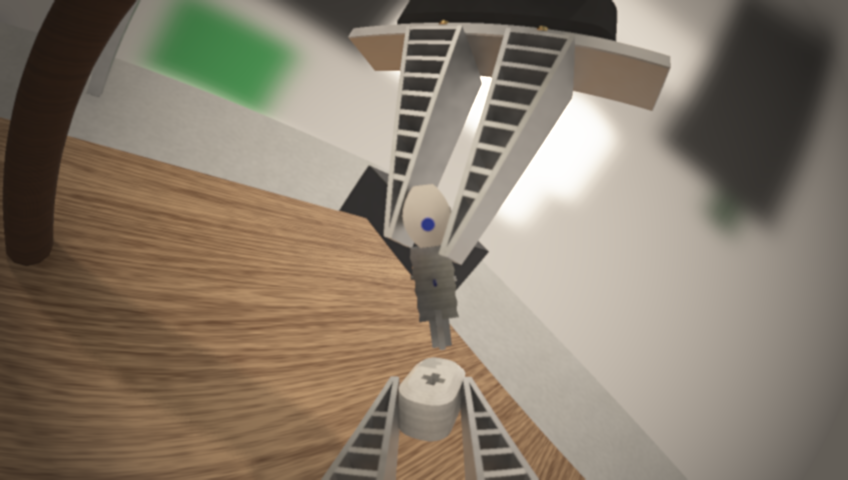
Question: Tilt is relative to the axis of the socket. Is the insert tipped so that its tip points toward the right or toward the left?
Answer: Its tip points toward the right.
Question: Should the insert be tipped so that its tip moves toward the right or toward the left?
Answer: Its tip should move toward the left.
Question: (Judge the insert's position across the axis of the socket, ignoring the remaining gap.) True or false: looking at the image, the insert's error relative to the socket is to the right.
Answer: True
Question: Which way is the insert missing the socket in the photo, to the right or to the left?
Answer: It's missing it to the right.
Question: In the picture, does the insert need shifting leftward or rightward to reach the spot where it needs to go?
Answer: It needs shifting leftward.
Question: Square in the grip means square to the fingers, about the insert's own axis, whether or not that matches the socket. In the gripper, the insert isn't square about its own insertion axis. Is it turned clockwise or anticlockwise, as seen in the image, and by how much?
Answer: anticlockwise, 29°
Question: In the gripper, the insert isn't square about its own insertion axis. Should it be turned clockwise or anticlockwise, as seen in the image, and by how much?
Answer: clockwise, 29°
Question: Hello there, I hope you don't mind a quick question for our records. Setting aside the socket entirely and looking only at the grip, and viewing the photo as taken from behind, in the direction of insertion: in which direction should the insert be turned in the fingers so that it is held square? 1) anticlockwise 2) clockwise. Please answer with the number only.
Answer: 2
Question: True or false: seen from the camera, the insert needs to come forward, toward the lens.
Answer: True
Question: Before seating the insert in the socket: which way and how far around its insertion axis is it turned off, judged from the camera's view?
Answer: counterclockwise 21°
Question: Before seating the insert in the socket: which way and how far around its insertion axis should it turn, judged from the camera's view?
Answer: clockwise 21°
